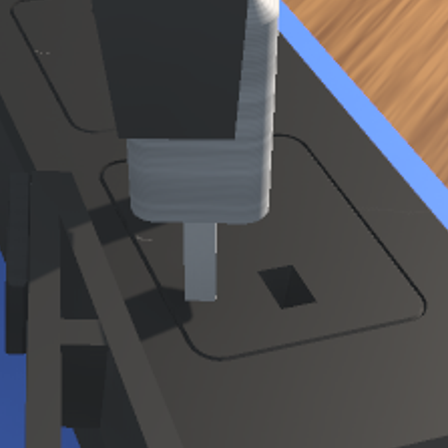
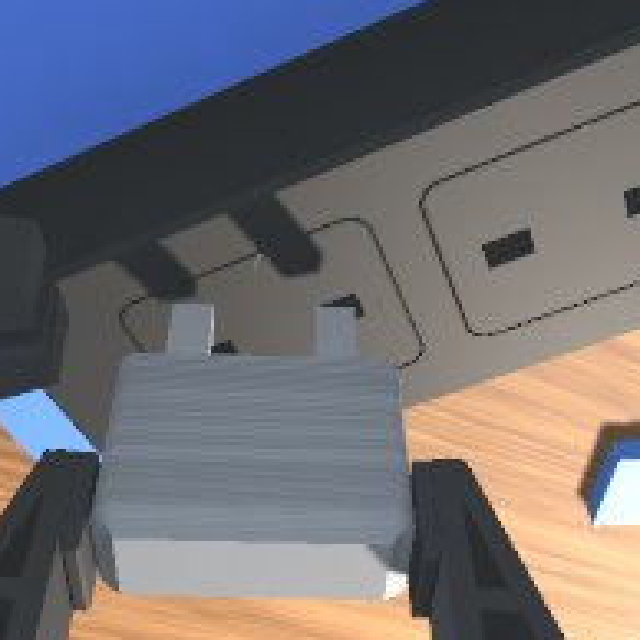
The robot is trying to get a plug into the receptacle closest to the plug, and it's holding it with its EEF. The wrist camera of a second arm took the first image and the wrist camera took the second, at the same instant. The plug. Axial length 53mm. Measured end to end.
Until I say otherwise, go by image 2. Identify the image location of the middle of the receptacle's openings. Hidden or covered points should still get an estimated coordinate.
[276, 335]
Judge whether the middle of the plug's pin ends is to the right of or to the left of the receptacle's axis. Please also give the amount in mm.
Left, 1.6 mm
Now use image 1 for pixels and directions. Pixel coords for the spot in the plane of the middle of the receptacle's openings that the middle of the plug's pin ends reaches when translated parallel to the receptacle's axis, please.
[200, 240]
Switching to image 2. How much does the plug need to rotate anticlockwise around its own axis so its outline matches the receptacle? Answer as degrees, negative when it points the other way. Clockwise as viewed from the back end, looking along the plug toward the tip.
+24
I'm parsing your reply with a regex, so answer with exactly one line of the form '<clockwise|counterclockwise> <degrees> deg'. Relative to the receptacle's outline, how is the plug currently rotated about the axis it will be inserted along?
clockwise 24 deg
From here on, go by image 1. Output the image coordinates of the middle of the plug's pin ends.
[203, 225]
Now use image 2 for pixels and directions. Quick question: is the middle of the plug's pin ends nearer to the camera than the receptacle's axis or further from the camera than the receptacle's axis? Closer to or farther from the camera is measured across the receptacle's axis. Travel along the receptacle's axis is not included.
Nearer
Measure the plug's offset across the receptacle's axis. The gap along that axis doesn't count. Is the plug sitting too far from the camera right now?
No
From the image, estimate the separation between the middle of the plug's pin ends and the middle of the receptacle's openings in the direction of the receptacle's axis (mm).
2.8 mm
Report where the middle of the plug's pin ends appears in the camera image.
[263, 313]
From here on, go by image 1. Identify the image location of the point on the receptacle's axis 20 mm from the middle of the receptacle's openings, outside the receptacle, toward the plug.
[273, 122]
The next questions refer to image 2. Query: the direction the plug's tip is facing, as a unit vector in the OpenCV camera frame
[0.02, -0.70, 0.72]
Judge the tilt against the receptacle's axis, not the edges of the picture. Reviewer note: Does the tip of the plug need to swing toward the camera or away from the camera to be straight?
The tip needs to swing 7° toward the camera.
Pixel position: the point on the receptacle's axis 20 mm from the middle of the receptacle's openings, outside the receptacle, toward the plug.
[287, 425]
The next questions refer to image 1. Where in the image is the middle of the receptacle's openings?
[253, 235]
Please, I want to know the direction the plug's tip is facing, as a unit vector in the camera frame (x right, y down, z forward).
[0.10, 0.71, 0.70]
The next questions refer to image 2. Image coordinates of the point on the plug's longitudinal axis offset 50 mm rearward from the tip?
[252, 552]
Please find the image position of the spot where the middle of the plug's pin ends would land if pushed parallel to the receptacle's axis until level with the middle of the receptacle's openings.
[262, 301]
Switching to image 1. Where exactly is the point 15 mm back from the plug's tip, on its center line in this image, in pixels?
[202, 148]
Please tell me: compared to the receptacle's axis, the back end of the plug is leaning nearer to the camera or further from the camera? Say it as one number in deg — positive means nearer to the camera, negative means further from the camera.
+7
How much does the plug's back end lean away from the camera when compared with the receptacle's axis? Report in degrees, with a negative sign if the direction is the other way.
-7
